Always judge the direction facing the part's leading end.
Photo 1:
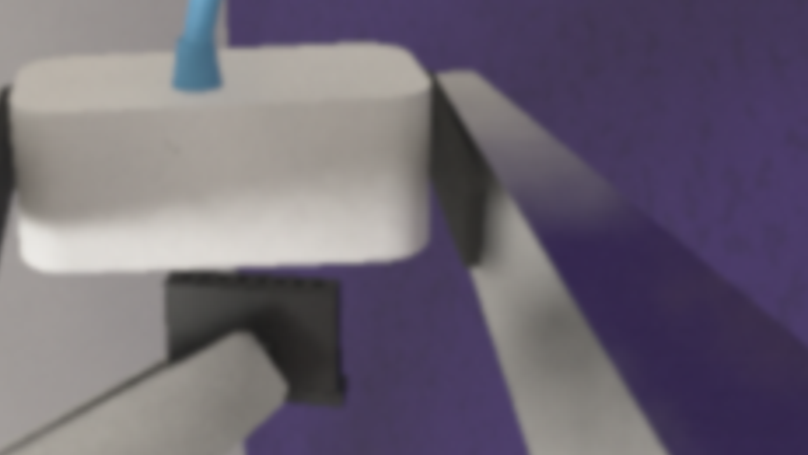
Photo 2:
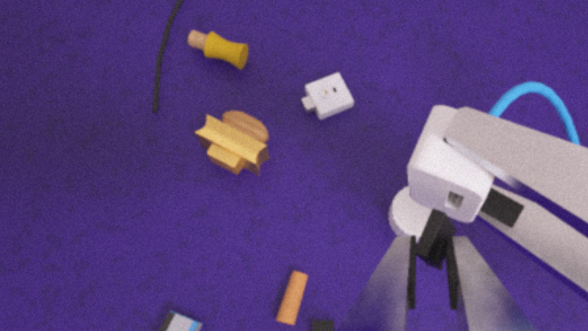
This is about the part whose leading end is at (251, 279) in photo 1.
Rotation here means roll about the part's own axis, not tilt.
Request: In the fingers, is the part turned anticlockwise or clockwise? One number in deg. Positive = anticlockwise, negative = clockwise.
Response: -14.5
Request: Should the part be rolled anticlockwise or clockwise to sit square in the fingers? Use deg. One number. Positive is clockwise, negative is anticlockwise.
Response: -14.5
